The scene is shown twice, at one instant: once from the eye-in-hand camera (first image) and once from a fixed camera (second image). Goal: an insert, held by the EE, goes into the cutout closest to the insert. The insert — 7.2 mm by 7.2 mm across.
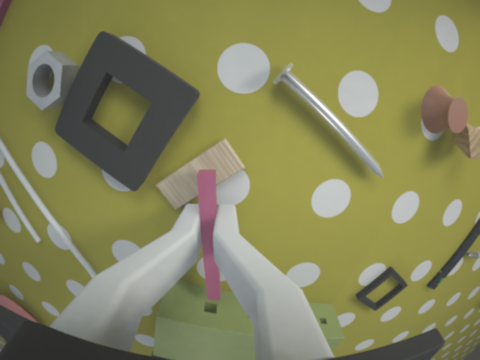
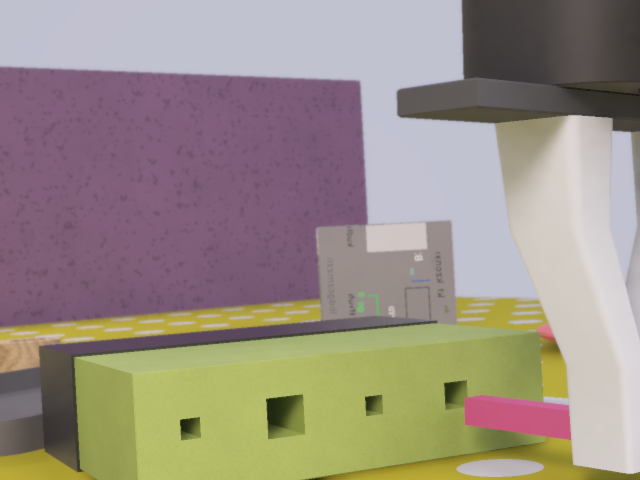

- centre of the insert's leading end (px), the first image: [214, 295]
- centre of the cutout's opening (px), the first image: [210, 307]
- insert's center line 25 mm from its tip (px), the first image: [211, 264]
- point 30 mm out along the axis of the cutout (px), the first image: [222, 275]
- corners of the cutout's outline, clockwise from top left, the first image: [205, 301], [217, 304], [216, 313], [203, 311]
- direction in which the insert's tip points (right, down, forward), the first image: [-0.01, 0.93, 0.36]
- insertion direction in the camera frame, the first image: [-0.29, 0.89, 0.36]
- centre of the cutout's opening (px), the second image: [456, 394]
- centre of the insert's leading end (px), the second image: [473, 409]
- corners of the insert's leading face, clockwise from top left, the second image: [464, 398], [481, 394], [482, 421], [464, 424]
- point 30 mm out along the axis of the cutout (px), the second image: [520, 406]
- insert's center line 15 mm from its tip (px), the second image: [517, 415]
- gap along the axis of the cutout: 8.4 mm
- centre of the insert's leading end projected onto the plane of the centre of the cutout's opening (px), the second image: [456, 406]
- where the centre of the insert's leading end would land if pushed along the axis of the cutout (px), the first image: [211, 303]
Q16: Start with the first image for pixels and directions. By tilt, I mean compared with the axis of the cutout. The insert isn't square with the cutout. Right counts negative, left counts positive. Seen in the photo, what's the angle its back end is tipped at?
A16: 16°
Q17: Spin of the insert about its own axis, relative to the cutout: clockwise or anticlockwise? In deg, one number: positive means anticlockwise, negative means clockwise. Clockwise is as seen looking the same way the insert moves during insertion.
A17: -1
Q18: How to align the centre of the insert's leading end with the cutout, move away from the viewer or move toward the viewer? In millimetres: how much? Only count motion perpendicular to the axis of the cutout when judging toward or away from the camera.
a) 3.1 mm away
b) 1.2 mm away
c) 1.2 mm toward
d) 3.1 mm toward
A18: d
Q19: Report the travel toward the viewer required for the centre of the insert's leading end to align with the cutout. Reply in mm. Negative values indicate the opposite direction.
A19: 3.1
